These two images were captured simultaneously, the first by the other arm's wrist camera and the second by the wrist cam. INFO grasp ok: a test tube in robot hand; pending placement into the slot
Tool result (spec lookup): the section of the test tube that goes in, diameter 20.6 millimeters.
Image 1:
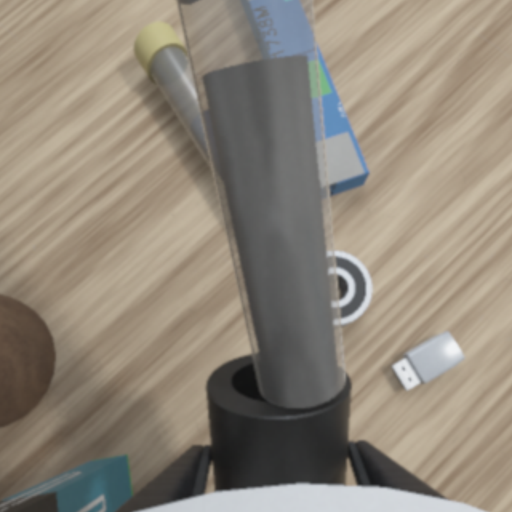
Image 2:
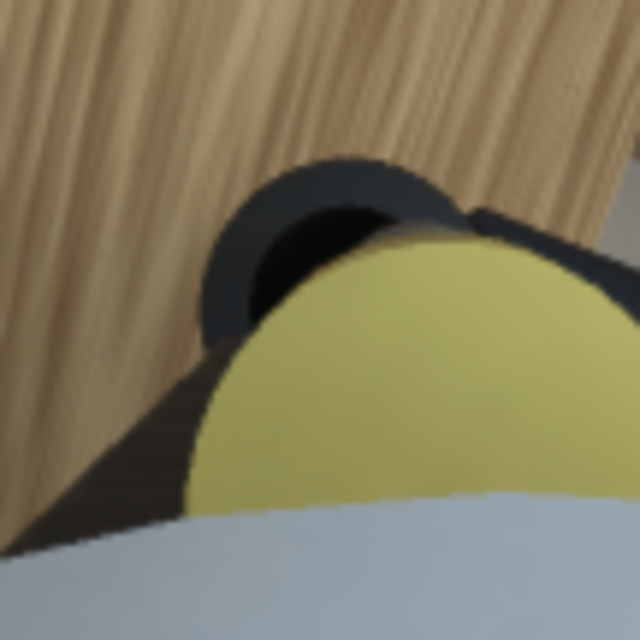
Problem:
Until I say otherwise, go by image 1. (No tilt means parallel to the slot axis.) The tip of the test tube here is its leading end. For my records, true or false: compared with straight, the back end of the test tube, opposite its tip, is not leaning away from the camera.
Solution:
True
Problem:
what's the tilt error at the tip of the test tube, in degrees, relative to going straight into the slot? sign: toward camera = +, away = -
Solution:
-8.3°
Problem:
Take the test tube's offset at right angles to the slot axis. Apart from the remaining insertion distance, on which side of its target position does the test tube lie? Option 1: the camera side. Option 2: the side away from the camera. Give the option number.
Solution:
1
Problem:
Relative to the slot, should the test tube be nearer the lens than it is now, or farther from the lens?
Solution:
Farther
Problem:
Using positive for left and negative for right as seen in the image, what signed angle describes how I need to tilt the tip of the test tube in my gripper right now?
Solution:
7.7°
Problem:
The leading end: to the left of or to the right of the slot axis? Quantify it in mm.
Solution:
Right, 6 mm
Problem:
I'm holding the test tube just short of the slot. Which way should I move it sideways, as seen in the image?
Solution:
Left.
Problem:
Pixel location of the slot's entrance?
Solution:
(278, 378)
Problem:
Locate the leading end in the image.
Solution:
(302, 383)
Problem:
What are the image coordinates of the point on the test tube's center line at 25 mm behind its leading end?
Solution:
(287, 286)
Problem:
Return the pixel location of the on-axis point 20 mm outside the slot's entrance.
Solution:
(277, 303)
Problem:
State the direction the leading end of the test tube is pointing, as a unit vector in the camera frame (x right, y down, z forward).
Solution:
[0.16, 0.86, 0.48]
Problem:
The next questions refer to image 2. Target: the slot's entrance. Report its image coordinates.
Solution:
(347, 302)
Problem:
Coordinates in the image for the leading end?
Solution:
(417, 306)
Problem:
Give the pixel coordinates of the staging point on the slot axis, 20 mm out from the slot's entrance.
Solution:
(341, 281)
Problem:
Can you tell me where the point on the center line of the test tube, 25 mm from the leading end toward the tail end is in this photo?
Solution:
(420, 325)
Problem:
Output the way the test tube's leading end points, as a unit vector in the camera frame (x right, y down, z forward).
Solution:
[-0.02, 0.15, 0.99]
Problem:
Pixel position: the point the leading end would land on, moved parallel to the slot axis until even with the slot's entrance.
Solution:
(417, 308)
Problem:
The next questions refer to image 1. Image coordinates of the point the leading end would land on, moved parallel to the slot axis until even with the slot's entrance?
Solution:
(302, 390)
